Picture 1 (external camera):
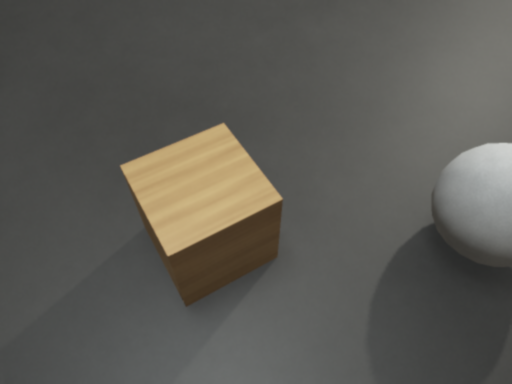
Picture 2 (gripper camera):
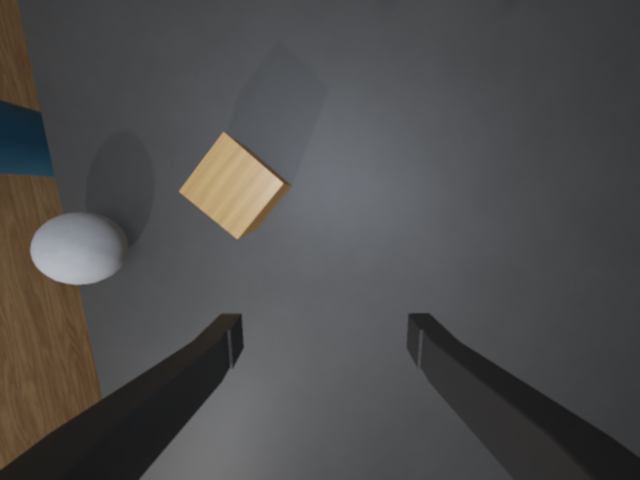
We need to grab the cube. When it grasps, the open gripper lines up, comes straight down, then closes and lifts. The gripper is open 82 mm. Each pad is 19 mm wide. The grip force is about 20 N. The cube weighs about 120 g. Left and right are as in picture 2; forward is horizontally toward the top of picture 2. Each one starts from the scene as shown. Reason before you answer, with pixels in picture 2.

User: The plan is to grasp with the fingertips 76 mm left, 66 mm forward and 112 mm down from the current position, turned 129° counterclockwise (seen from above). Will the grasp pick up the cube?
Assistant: Open fingertips: (206, 158) and (268, 231)
Their height above the table: 34 mm
Way in: clear.
The fingers overlap it by 25 mm from their tips.
Width at the pads: 62 mm
Once gripped, the pads press on it about 10° from head-on.
Weight: about 120 g
Center of mass: (242, 188), 6 mm horizontally from the middle of where it's gripped
The pads can hold that.
Answer: Yes.

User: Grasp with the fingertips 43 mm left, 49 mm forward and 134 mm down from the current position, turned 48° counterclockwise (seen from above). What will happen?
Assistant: Open fingertips: (254, 244) and (307, 181)
Their height above the table: 11 mm
Way in: clear.
The fingers overlap it by 47 mm from their tips.
They only catch its edge, so the first finger pushes it aside.
Answer: A finger catches its edge, and pushes it aside.

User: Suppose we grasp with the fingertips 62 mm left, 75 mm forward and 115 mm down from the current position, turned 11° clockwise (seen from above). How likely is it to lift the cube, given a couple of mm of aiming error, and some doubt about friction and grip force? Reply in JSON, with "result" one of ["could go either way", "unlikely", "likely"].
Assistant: Open fingertips: (209, 177) and (300, 194)
Their height above the table: 31 mm
Way in: a finger hits the cube at (191, 186).
Answer: {"result": "unlikely"}
